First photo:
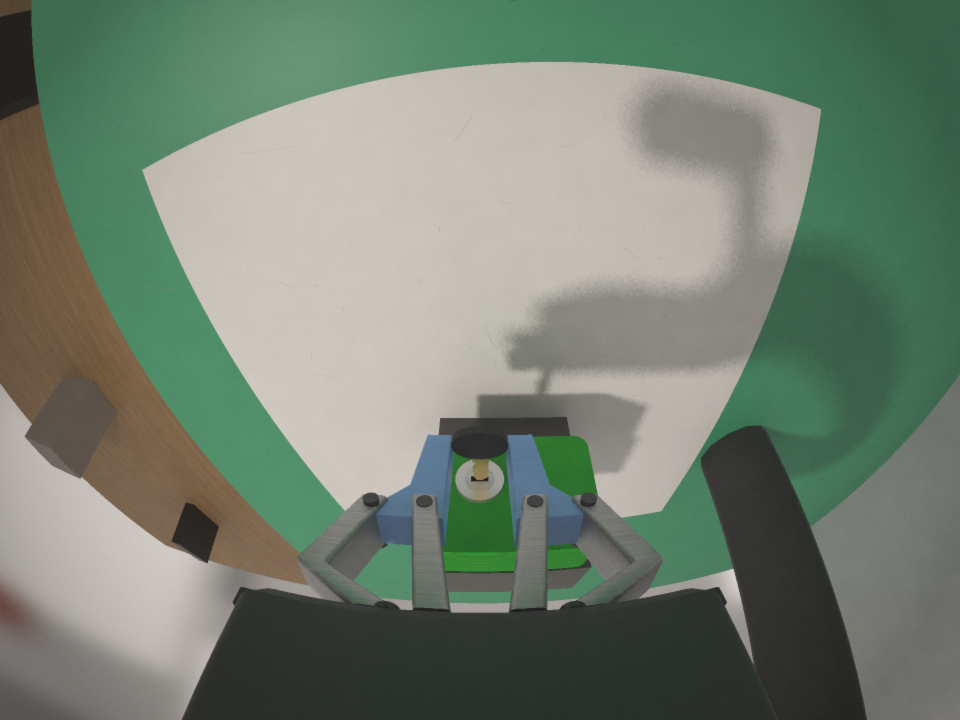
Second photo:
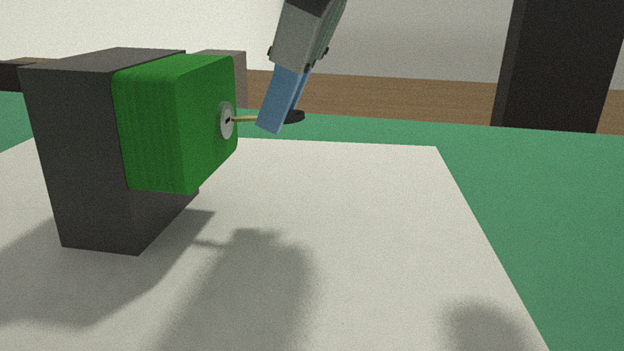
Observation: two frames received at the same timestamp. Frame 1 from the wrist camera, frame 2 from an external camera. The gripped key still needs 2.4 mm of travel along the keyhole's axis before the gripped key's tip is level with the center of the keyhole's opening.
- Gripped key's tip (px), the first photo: (479, 477)
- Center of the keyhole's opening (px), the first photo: (479, 478)
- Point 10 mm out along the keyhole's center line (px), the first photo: (479, 466)
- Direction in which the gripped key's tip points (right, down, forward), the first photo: [0.00, 0.67, 0.75]
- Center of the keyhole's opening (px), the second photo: (227, 120)
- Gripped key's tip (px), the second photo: (231, 119)
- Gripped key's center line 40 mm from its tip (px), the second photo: (302, 116)
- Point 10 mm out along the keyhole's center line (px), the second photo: (245, 121)
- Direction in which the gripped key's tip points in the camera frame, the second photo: [-0.98, 0.01, 0.20]
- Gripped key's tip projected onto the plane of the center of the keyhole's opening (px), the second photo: (227, 118)
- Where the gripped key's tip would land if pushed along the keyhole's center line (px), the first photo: (479, 480)

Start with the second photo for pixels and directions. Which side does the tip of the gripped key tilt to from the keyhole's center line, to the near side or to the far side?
Far side

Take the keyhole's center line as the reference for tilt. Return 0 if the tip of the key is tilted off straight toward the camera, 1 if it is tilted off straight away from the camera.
1

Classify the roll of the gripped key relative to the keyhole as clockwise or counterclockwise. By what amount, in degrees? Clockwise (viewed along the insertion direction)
0.0°

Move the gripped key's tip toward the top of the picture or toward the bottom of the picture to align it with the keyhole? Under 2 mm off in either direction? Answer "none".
none

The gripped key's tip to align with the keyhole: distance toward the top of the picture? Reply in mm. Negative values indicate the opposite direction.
-1

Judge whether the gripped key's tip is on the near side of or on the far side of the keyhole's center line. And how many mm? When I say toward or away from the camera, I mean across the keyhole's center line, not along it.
0 mm

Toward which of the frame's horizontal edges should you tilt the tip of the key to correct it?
Toward the top edge

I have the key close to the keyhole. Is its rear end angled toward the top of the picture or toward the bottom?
Top
